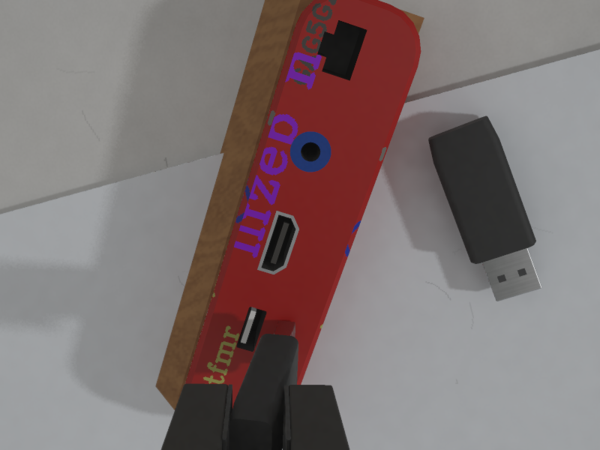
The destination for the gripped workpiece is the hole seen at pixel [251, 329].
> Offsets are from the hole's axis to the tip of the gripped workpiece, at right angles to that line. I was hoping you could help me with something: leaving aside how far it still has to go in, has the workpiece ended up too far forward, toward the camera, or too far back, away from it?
back

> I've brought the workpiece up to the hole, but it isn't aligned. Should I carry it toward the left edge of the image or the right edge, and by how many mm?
The left edge, 9.4 mm

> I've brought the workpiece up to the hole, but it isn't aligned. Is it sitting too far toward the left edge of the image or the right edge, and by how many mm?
The right edge, 9.4 mm

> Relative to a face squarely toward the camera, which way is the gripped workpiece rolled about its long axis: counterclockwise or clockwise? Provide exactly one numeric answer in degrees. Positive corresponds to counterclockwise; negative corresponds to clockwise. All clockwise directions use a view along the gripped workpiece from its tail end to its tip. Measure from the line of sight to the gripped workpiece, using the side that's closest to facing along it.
14

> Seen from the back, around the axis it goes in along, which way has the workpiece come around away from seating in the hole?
Counterclockwise

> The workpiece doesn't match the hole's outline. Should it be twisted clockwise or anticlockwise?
clockwise
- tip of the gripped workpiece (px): (286, 341)
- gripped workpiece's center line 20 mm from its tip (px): (273, 382)
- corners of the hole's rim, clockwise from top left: (249, 306), (267, 311), (253, 352), (236, 347)
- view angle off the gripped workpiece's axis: 29°
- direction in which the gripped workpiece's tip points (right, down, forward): [0.13, -0.31, 0.94]
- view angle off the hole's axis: 27°
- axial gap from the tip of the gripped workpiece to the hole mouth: 0.5 mm
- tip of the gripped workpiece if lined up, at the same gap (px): (251, 330)
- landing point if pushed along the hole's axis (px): (286, 340)
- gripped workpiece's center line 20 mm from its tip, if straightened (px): (285, 382)
